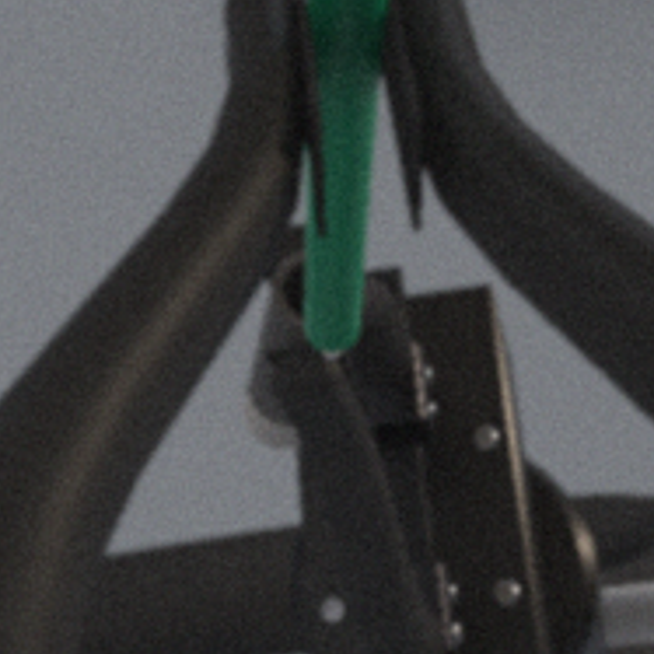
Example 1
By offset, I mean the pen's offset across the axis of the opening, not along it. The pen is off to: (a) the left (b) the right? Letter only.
b
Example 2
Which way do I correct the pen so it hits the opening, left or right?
left
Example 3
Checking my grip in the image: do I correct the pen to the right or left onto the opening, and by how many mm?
Left, 4.9 mm
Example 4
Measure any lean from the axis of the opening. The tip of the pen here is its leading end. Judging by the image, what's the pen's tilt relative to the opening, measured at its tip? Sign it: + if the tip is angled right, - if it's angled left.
6°
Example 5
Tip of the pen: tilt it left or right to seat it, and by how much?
Left by 6°
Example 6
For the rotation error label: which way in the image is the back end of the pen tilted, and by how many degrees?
Left, 6°
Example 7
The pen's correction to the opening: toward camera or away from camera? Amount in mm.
Away from camera, 12.3 mm.
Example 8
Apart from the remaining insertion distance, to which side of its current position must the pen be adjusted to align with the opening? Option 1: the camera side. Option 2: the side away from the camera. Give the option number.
2
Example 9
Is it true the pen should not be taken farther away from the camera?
No
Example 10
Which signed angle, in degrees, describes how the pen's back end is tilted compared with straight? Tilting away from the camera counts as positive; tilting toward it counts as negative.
-4°
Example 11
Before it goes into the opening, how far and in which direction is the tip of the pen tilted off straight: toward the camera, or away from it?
4° away from the camera
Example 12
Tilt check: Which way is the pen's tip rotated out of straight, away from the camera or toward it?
The tip is rotated 4° away from the camera.
